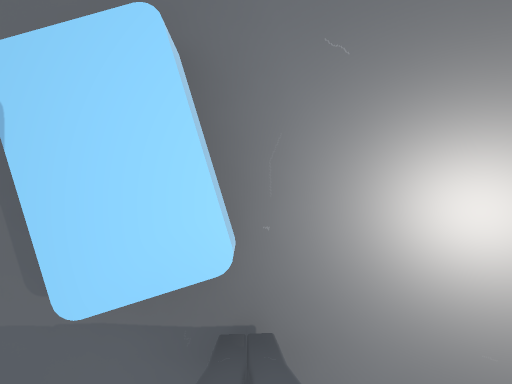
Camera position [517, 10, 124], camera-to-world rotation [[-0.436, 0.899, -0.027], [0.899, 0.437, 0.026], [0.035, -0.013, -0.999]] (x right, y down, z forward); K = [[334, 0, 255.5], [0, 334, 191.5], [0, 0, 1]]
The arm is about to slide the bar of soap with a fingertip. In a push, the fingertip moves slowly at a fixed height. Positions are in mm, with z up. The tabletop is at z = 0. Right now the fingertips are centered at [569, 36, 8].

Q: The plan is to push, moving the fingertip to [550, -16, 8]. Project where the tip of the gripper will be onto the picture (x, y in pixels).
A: [134, 251]

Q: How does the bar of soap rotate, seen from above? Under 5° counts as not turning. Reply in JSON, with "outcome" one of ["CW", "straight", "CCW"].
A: {"outcome": "CW"}

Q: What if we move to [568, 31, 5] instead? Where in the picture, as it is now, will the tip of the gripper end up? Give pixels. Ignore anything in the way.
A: [235, 352]
